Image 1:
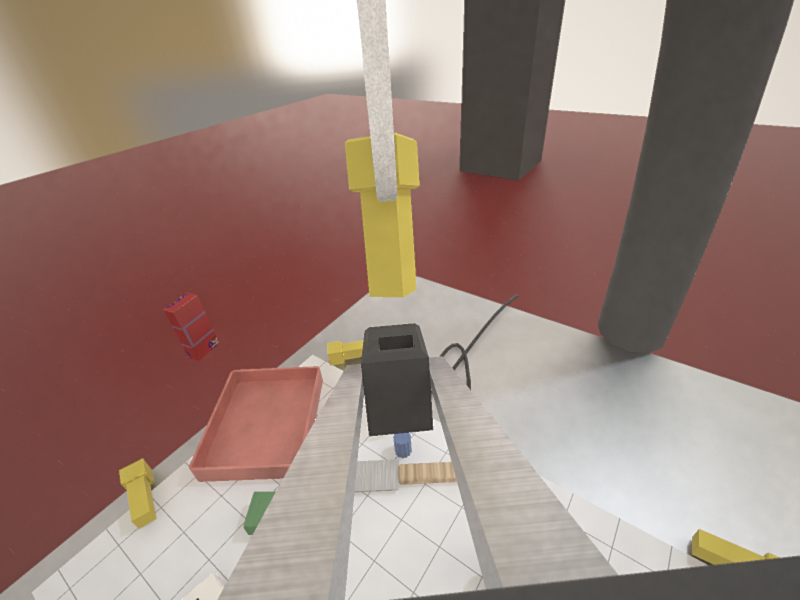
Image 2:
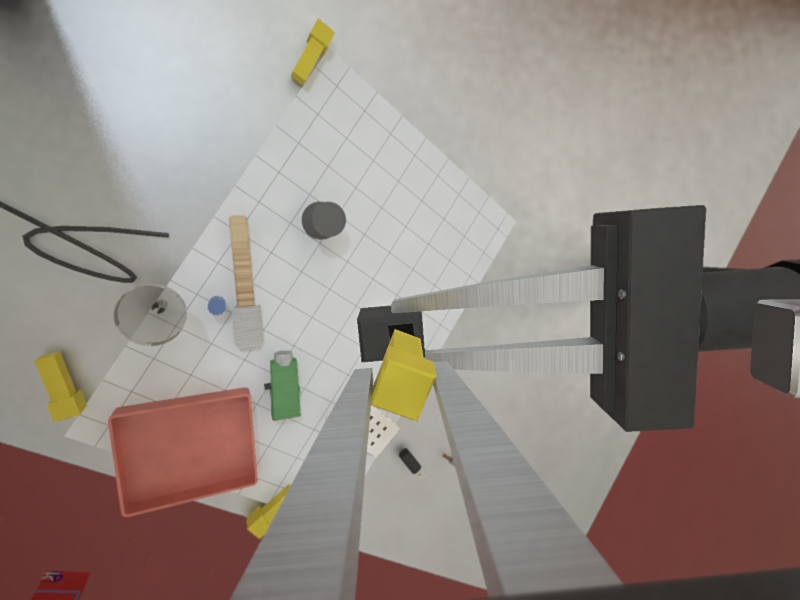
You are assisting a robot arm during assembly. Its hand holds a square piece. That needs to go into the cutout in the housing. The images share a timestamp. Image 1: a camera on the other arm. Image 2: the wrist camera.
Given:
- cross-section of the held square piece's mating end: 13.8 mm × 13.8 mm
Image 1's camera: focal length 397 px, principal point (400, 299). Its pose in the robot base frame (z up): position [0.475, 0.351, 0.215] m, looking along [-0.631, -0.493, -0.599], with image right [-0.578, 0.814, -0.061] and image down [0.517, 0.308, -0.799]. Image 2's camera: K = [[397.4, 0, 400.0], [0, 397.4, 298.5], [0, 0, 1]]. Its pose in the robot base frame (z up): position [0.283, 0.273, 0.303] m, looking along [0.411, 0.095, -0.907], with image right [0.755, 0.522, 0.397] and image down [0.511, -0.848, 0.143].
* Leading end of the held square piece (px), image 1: (393, 293)
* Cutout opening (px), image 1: (396, 342)
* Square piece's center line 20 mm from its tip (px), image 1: (389, 241)
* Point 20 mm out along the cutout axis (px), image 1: (391, 294)
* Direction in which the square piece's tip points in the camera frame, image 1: [0.07, 0.97, 0.22]
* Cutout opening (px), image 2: (401, 336)
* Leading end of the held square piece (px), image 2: (402, 346)
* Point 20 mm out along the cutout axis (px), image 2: (403, 347)
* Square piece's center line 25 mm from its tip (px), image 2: (402, 363)
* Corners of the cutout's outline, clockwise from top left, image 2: (388, 325), (413, 323), (415, 347), (390, 349)
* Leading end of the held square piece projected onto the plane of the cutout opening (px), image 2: (401, 335)
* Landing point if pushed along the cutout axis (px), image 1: (397, 342)
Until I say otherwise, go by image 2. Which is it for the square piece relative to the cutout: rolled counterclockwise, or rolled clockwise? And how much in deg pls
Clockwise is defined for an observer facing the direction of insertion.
Clockwise, 25 deg
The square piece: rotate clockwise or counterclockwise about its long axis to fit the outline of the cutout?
Counterclockwise
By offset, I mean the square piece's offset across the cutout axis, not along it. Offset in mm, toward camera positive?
0.7 mm
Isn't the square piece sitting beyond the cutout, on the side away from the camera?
No
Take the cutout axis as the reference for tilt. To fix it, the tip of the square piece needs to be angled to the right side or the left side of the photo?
It needs to be angled to the left side.
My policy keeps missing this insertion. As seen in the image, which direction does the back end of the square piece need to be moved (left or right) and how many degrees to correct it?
Right, 2 degrees
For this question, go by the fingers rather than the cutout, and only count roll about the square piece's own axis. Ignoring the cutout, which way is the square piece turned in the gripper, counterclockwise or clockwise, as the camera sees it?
It's turned clockwise in the gripper.
